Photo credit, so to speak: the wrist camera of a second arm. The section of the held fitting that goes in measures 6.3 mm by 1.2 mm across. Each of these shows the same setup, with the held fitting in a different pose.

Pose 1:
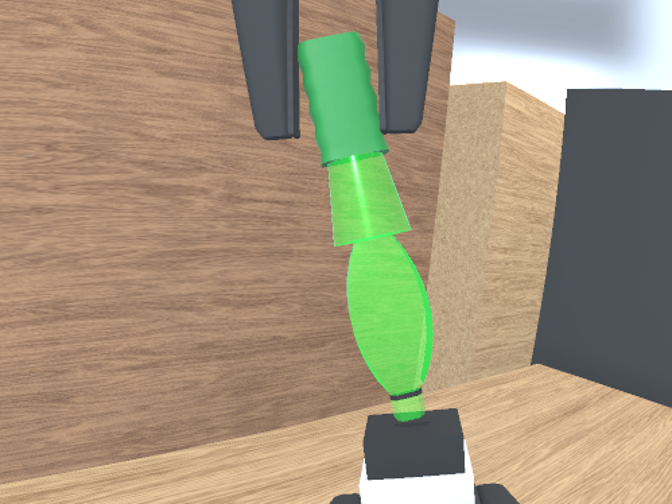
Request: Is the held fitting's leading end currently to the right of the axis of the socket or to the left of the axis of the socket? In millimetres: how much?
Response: 0.2 mm left
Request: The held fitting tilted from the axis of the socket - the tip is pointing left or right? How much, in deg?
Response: 6° right
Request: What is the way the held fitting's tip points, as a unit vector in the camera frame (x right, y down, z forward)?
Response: [0.21, 0.95, 0.23]

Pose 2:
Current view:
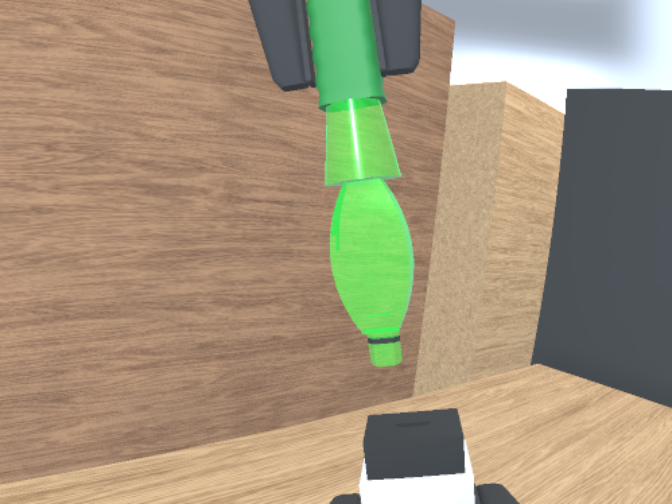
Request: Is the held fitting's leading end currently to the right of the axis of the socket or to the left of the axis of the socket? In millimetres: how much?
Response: 4.0 mm left
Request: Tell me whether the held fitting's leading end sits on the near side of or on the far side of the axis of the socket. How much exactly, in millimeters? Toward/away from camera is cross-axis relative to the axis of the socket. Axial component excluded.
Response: 3.2 mm to the far side
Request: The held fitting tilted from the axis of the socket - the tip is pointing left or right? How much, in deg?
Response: 1° right
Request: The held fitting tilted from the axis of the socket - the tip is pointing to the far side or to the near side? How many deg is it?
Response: 1° to the far side
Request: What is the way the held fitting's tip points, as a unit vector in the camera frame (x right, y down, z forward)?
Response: [0.13, 0.96, 0.24]

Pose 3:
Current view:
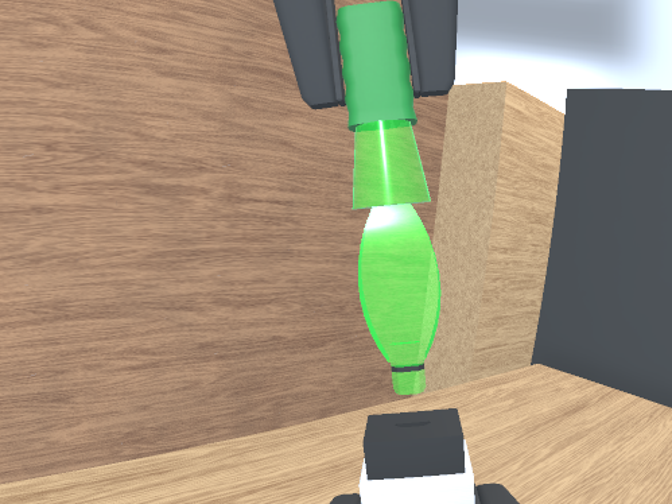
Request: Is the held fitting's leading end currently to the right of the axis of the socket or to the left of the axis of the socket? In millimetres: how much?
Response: 0.0 mm
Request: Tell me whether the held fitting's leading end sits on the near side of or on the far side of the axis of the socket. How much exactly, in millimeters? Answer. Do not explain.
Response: 0.0 mm
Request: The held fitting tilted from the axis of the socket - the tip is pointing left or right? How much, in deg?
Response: 0°
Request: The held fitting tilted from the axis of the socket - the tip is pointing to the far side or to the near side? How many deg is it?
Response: 0°
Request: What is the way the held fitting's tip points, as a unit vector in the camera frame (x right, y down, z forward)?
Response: [0.11, 0.97, 0.23]

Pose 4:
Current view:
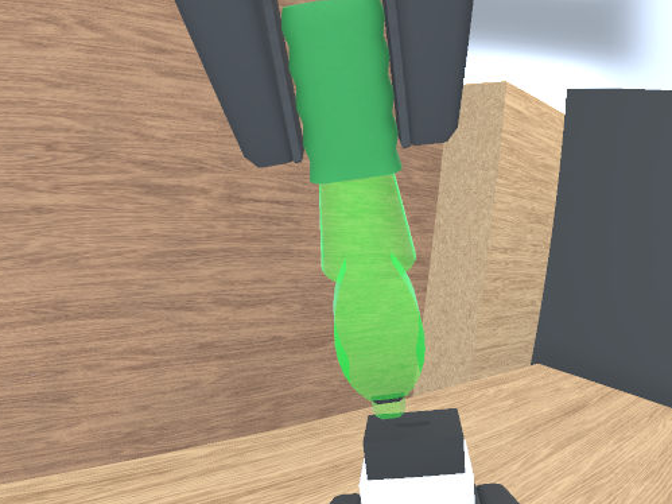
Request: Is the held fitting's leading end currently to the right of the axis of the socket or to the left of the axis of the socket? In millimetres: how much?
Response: 4.1 mm left
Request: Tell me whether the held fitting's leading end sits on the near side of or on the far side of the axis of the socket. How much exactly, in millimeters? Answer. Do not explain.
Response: 0.5 mm to the near side
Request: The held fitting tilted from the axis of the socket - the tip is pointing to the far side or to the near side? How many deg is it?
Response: 27° to the far side
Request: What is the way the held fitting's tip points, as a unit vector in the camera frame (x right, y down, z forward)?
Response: [0.12, 0.76, 0.64]

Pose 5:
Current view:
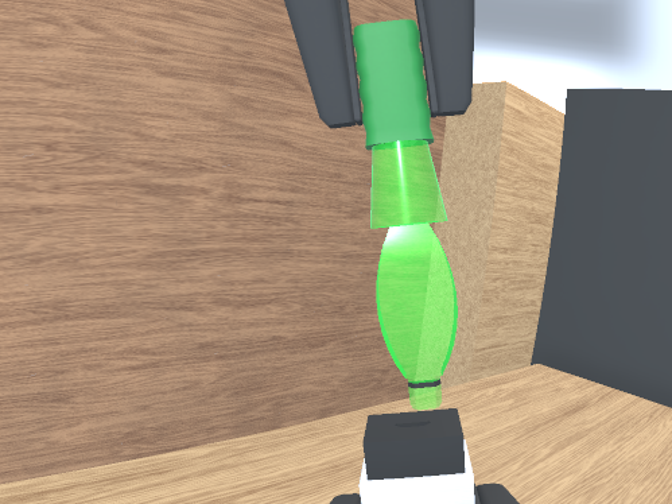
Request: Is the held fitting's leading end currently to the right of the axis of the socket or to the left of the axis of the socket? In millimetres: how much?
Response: 2.9 mm right
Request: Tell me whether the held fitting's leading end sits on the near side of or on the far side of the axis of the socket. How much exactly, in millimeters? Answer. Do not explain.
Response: 0.9 mm to the far side
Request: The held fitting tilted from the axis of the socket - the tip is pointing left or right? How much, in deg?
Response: 0°
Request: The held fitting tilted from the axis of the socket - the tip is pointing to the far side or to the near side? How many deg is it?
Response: 0°
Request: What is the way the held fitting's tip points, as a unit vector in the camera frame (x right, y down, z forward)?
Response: [0.11, 0.97, 0.23]

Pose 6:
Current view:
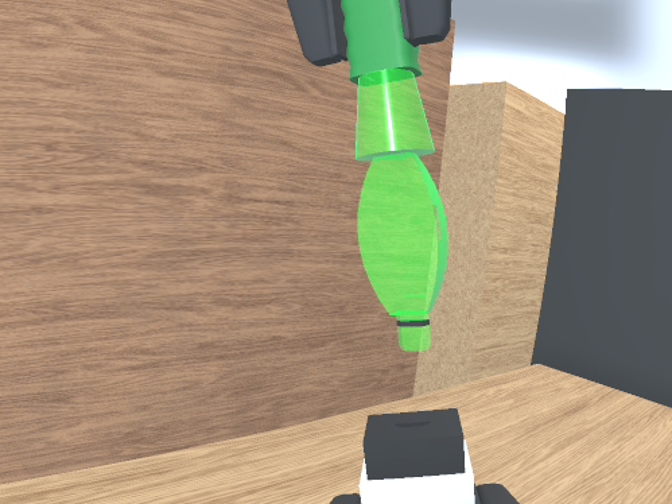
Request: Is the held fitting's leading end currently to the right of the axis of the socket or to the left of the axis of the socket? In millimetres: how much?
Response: 1.5 mm right
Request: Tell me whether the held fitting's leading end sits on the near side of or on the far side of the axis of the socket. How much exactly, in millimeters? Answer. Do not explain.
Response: 1.0 mm to the near side
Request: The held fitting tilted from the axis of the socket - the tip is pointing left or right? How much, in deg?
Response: 0°
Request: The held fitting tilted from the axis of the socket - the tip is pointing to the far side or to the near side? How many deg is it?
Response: 0°
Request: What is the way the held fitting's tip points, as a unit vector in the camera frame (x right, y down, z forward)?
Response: [0.11, 0.97, 0.23]

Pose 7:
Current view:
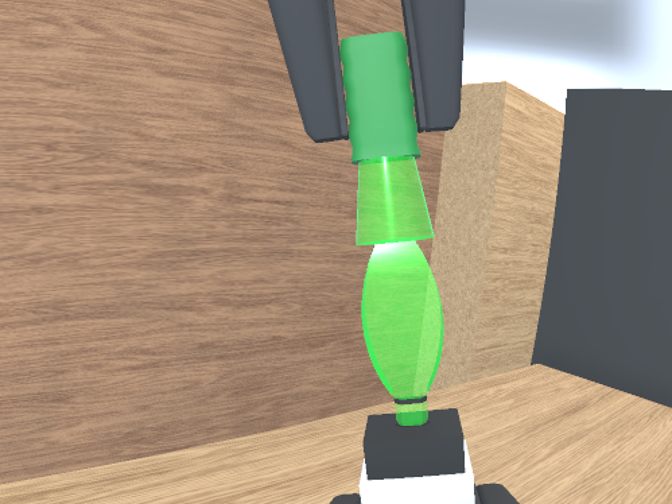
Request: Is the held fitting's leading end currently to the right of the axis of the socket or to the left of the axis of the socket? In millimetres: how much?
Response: 0.0 mm
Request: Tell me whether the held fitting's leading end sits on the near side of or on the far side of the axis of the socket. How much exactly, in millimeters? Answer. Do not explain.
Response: 0.3 mm to the near side
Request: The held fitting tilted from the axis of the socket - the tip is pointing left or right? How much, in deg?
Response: 0°
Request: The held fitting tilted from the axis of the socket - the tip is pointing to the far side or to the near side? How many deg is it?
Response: 0°
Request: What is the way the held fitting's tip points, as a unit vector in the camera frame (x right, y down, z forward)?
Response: [0.11, 0.97, 0.23]

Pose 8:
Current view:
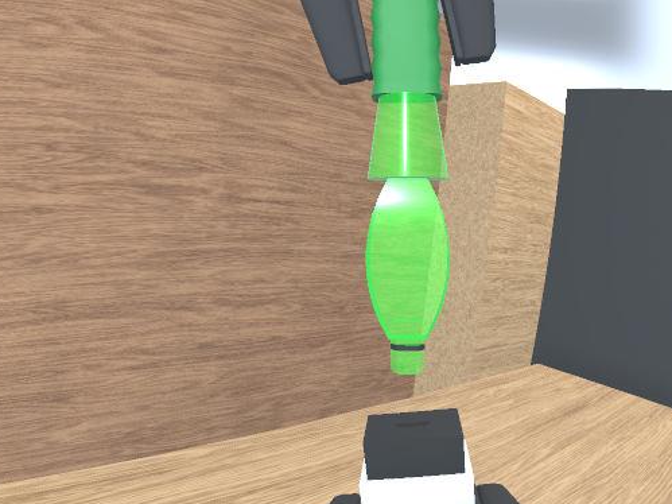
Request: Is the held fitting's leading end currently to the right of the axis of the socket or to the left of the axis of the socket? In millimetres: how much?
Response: 0.2 mm left
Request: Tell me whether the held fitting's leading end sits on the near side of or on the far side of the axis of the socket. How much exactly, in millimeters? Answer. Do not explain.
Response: 1.4 mm to the near side
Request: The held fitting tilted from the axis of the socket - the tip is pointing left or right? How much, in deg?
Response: 6° left
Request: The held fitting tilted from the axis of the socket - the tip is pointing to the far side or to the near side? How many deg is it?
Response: 1° to the far side
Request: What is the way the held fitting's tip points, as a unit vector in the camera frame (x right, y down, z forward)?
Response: [0.01, 0.97, 0.25]
